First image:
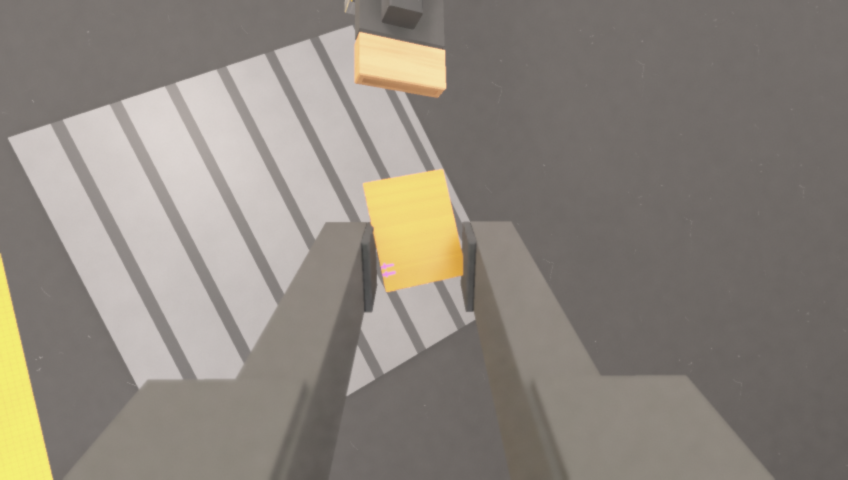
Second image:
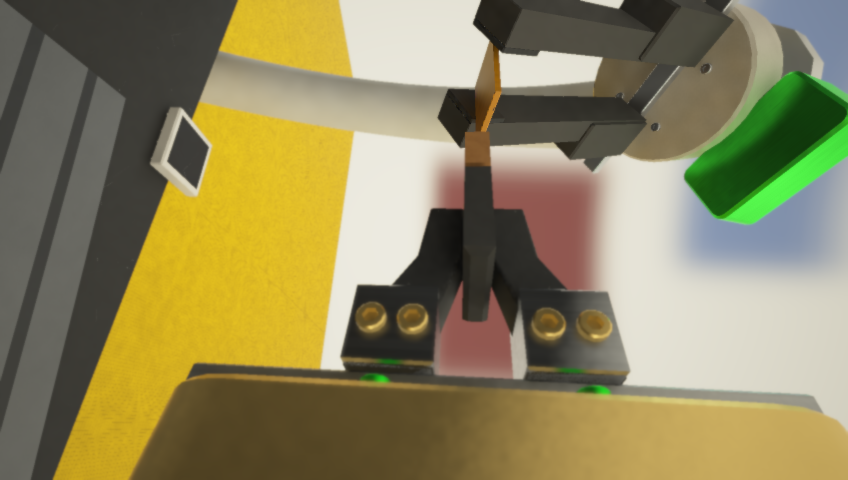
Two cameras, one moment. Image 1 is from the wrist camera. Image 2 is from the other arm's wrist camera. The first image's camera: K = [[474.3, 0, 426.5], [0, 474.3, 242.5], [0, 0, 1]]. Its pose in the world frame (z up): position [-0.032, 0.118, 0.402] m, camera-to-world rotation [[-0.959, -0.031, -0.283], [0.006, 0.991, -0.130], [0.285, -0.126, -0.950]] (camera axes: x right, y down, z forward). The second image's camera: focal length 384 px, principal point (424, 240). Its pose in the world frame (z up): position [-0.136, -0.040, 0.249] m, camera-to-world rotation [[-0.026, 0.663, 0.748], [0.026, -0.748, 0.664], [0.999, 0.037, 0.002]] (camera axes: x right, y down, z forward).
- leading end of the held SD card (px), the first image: (403, 176)
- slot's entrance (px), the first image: (400, 86)
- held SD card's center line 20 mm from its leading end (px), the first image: (417, 242)
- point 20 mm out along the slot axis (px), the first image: (401, 146)
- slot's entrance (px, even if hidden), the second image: (475, 173)
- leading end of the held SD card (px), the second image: (487, 119)
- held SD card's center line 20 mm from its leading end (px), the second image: (486, 81)
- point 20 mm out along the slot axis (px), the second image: (474, 134)
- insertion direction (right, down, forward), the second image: [-0.08, 0.74, -0.66]
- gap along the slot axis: 31.2 mm
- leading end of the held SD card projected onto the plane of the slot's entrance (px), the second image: (490, 176)
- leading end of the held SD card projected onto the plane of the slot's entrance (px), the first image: (401, 79)

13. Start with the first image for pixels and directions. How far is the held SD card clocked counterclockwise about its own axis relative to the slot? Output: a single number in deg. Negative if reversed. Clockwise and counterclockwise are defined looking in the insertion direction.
12.8

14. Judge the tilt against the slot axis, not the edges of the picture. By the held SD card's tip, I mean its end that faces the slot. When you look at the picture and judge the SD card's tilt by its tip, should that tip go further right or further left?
The tip should go further right.

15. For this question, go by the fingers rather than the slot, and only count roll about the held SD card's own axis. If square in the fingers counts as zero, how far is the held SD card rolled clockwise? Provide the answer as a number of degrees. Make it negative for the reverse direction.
8.4

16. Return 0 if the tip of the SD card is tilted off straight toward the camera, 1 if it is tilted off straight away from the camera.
0

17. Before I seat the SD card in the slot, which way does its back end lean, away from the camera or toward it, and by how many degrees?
Away from the camera, by 4.5 degrees.

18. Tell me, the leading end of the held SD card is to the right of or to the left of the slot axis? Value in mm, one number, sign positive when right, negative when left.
0.4

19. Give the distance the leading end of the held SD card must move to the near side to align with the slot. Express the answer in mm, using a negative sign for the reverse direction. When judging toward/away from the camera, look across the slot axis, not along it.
-4.8

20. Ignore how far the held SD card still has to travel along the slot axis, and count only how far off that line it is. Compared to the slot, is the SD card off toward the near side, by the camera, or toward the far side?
Toward the near side, 4.8 mm.

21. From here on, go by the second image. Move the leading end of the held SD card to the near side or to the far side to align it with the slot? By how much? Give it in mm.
1.6 mm to the near side

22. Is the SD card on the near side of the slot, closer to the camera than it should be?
No

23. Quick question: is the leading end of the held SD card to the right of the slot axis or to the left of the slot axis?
right
